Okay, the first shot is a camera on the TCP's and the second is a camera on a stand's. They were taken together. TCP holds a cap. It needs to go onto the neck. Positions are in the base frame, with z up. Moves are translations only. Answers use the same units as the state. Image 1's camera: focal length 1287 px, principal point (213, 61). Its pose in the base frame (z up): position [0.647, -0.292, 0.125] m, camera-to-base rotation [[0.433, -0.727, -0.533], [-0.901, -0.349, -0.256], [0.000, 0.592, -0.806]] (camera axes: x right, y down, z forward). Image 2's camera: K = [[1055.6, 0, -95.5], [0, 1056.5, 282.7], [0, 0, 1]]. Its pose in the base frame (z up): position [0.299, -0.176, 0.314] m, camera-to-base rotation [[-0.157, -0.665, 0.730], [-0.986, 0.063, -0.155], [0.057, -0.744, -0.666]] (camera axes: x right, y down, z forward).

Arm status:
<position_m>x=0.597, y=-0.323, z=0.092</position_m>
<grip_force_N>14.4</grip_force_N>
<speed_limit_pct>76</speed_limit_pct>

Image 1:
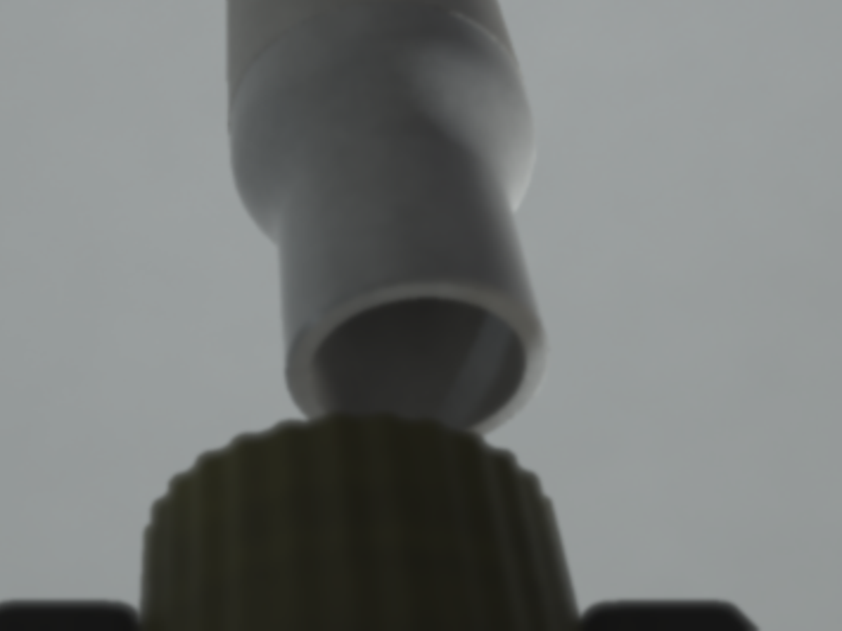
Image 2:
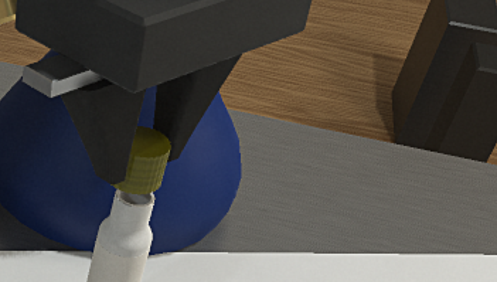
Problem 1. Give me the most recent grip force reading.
14.4 N
